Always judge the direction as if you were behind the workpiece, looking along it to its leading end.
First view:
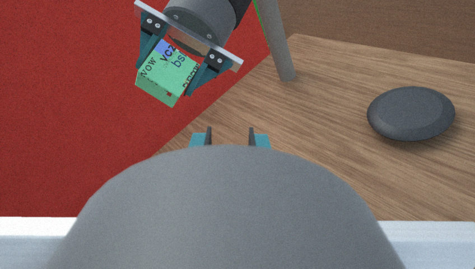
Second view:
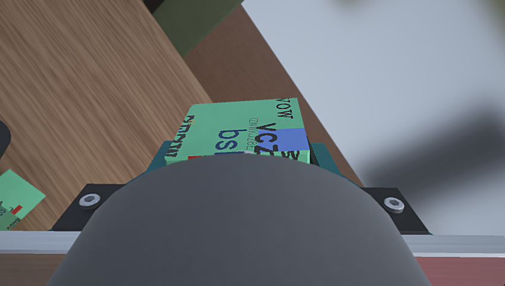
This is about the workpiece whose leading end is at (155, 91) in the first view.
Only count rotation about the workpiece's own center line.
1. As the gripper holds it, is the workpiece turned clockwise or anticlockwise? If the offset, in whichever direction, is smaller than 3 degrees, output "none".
Anticlockwise
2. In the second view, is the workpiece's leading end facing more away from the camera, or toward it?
Away
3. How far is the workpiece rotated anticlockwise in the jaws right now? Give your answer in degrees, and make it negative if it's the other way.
6
